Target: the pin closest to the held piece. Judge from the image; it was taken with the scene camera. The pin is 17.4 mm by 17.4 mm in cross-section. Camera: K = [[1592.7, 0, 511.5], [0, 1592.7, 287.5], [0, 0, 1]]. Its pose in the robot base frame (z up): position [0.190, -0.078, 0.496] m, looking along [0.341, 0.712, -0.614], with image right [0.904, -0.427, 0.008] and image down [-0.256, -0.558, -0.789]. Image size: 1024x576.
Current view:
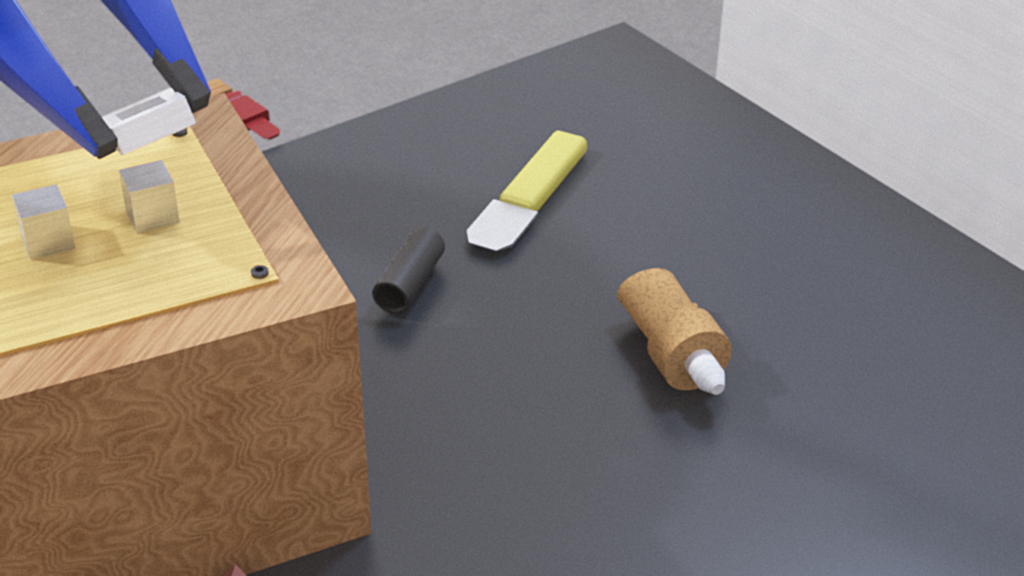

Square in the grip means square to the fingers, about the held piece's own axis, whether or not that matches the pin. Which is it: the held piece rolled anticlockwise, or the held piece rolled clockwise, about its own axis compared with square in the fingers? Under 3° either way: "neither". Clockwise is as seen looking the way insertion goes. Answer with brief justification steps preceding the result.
Across its bottom, its midline runs from (115, 150) to (189, 118)
Square in the fingers, that would run from (118, 151) to (185, 117)
So it's rolled about 16° clockwise
Answer: Clockwise
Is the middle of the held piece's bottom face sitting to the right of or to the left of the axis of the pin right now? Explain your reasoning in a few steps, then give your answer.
Bottom at (152, 134), pin at (146, 175)
Gap along the axis ≈ 19.3 mm
Pushed straight on, it lands at (158, 176)
Its miss has a component of 12.6 px to the right
Scale that way ≈ 2.62 px/mm
Offset = 12.6 / 2.62 = 4.8 mm
Answer: Right
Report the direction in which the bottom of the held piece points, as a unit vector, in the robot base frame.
[0.19, -0.38, -0.91]
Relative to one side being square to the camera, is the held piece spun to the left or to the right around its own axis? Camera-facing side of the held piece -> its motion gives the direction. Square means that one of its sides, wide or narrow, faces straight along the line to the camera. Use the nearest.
Right
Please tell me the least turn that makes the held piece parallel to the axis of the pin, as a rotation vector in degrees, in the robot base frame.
[22, 11, 0]
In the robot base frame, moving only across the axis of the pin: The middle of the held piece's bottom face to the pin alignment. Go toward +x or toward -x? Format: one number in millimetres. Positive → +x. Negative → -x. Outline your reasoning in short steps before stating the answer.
Move to the right ≈ -4.8 mm, along [0.98, -0.18, 0.00]
Move further from the camera ≈ 1.4 mm, along [0.18, 0.98, 0.00]
x: -4.8 × 0.98 + 1.4 × 0.18 = -4.5 mm
Answer: -4.5
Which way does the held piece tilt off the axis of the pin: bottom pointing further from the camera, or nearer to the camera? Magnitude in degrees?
Nearer, 20°
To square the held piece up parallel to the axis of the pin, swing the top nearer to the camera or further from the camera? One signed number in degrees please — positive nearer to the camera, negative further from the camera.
20
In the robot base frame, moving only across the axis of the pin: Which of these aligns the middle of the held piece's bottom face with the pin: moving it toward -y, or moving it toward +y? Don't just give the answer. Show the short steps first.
Move to the right ≈ -4.8 mm, along [0.98, -0.18, 0.00]
Move further from the camera ≈ 1.4 mm, along [0.18, 0.98, 0.00]
y: -4.8 × -0.18 + 1.4 × 0.98 = 2.2 mm
Answer: +y
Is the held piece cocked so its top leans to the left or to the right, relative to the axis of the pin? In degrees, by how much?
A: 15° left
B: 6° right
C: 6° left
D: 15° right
A
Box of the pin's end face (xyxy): [118, 159, 174, 192]
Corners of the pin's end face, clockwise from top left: (118, 169), (161, 159), (174, 182), (129, 192)
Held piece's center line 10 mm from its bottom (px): (141, 110)
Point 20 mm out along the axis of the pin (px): (139, 132)
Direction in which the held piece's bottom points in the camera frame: [0.32, 0.88, 0.35]
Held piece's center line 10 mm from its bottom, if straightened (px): (149, 111)
